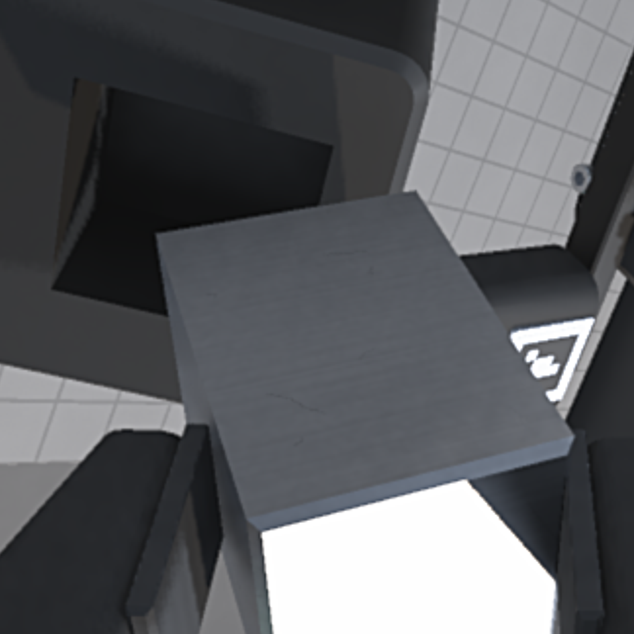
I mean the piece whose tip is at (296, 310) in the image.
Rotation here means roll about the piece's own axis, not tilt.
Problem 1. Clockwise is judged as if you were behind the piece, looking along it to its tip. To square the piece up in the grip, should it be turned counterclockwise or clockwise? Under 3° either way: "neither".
neither

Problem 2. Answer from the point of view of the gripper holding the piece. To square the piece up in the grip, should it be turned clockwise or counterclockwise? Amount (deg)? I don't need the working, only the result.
1° counterclockwise
